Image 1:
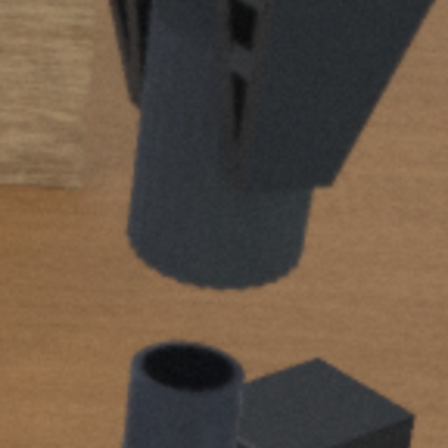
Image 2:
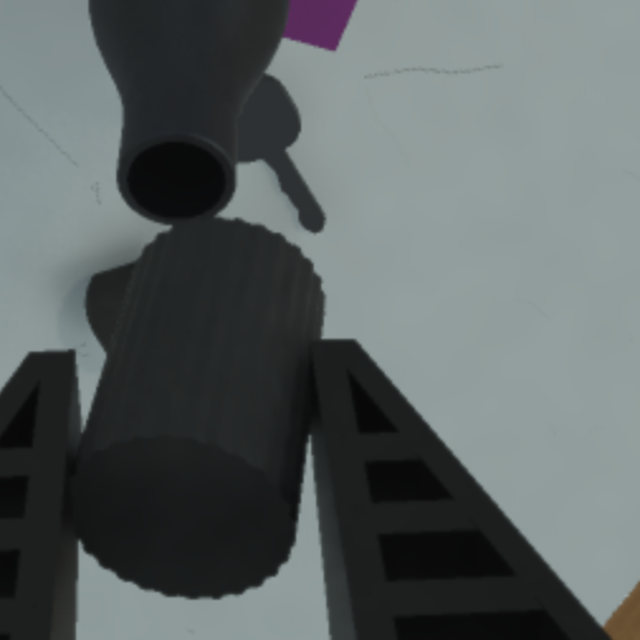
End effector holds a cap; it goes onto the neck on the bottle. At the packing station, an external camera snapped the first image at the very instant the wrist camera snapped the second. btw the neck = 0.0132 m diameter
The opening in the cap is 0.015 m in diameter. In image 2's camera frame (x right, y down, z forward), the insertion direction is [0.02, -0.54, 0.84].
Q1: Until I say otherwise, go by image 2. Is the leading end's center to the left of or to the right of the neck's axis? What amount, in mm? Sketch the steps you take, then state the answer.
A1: Leading end at (227, 294), neck at (176, 181)
Gap along the axis ≈ 13.1 mm
Pushed straight on, it lands at (229, 213)
Its miss has a component of 54.3 px to the right
Scale that way ≈ 9.11 px/mm
Offset = 54.3 / 9.11 = 6.0 mm
=> right, 6.0 mm
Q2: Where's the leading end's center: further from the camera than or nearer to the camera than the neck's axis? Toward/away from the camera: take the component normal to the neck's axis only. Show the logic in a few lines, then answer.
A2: Image 2: leading end at (227, 294), neck at (176, 181)
Image 1: leading end at (213, 240), neck at (187, 367)
Let g be the gap along the axis, d the offset away from image 2's camera, and s the offset to the right in image 2
s ≈ 6.0 mm
In image 2 it looks 11.3 mm out along the axis: 0.62 g + 0.78 d - 0.02 s = 11.3
In image 1 it looks 1.4 mm across the axis (right is positive): 0.91 d - 0.41 s = 1.4
Solving: g = 13.1 mm, d = 4.2 mm
=> further
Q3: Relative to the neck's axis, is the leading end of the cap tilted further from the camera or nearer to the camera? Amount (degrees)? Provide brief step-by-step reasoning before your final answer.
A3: If it were straight, the cap would be seen about 43° from end-on
It's seen about 41° from end-on
Its rear end leans 43 - 41 = 2° nearer to the camera, so its leading end points further from the camera
=> further, 2 degrees
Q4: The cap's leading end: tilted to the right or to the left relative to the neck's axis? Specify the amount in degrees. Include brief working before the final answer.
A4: Leading end at (227, 294)
20 mm back along its center line: (196, 438)
If it were straight, that would be at (224, 446)
The difference has a component of 28.5 px to the left
At about 10.93 px/mm, that's 28.5 / 10.93 = 2.6 mm
Its rear end leans asin(2.6 / 20) = 7° that way, so its leading end points to the right
=> right, 7 degrees
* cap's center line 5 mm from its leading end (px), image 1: (219, 204)
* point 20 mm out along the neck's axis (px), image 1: (205, 210)
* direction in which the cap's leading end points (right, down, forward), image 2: [0.15, -0.50, 0.85]
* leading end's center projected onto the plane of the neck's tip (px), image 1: (202, 339)
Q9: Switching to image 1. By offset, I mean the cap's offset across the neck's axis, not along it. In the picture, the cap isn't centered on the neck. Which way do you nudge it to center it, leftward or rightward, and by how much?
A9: Leftward, 1.4 mm
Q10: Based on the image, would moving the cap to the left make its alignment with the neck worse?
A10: No
